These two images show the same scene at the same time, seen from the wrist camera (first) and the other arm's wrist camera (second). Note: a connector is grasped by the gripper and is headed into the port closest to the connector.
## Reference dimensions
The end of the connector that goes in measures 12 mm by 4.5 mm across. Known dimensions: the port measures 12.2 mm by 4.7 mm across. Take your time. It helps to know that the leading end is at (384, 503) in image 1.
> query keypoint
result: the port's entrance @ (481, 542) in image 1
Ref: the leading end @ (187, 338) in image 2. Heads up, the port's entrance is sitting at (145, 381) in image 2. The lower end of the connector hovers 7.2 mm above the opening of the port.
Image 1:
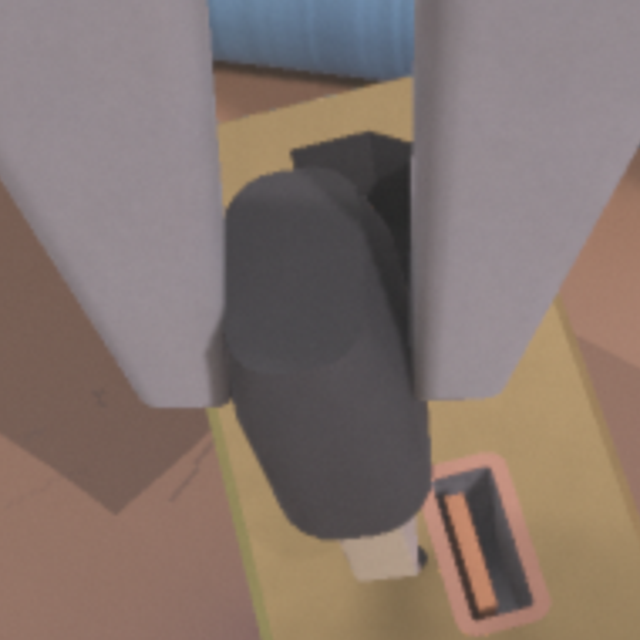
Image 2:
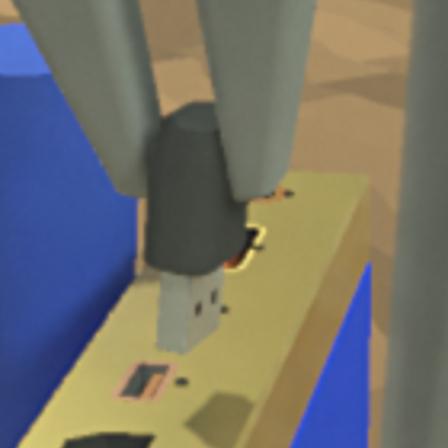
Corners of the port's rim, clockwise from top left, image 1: (430, 480), (490, 464), (535, 606), (472, 622)
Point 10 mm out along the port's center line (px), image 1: (476, 477)
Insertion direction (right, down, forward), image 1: [0.08, 0.50, 0.86]
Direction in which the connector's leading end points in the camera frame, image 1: [0.17, 0.47, 0.87]
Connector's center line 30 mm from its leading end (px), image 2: (204, 123)
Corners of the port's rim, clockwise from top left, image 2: (139, 363), (171, 365), (151, 399), (118, 397)
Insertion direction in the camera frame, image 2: [0.02, 0.88, 0.48]
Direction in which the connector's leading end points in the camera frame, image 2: [-0.08, 0.87, 0.49]
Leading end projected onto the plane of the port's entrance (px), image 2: (189, 387)
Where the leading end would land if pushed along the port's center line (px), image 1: (391, 548)
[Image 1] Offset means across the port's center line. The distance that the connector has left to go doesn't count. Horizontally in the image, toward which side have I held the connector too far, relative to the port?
The left.
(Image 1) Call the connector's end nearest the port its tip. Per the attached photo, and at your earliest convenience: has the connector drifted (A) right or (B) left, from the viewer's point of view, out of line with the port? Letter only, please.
B
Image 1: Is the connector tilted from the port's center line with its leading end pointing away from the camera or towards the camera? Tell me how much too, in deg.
Away, 1°
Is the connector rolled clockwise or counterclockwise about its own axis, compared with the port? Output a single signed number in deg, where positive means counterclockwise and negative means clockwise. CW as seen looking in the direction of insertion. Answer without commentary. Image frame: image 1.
-12
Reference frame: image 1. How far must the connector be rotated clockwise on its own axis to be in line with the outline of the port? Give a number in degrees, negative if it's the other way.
-12
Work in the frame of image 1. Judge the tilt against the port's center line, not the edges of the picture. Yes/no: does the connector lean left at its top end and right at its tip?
yes
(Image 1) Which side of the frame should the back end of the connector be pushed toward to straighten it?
Right
